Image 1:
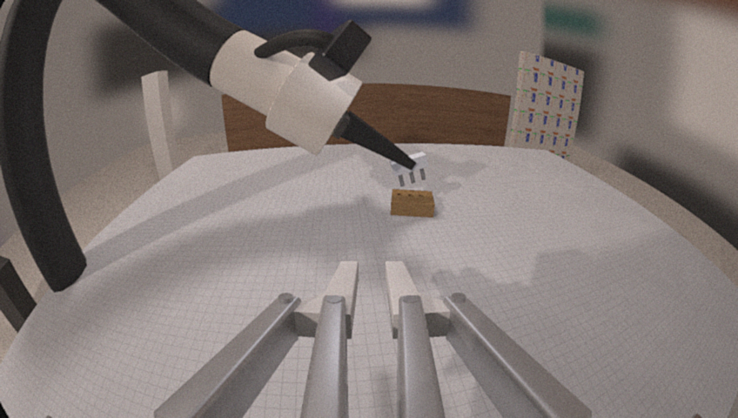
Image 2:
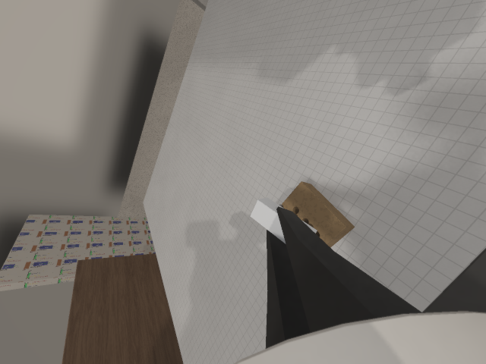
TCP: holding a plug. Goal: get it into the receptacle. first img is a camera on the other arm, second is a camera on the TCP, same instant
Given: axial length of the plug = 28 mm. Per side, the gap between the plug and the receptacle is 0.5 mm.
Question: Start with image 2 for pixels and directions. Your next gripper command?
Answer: Swing the plug's back end 12° up in the image and 12° away from the camera, pivoting on its leading end. Turn it 13° clockwise, as seen from its back end. Shift the plug 3.6 mm down in the image and 1.7 mm away from the camera. Then push it straight in.
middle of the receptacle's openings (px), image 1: x=410, y=194
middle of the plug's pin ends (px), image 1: x=413, y=182
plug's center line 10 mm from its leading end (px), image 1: x=411, y=174
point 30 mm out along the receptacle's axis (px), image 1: x=412, y=169
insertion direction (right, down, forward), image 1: [-0.02, 0.88, 0.47]
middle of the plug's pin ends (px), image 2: x=294, y=216
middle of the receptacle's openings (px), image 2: x=304, y=222
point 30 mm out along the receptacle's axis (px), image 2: x=280, y=221
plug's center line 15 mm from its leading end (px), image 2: x=286, y=220
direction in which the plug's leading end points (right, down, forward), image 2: [0.61, -0.02, 0.79]
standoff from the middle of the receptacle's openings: 16.0 mm
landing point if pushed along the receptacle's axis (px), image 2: x=306, y=217
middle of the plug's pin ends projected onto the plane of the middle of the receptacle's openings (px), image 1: x=412, y=196
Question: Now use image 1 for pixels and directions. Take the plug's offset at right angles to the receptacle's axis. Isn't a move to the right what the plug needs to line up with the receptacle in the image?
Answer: No
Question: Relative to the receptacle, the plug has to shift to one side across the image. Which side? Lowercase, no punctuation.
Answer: left
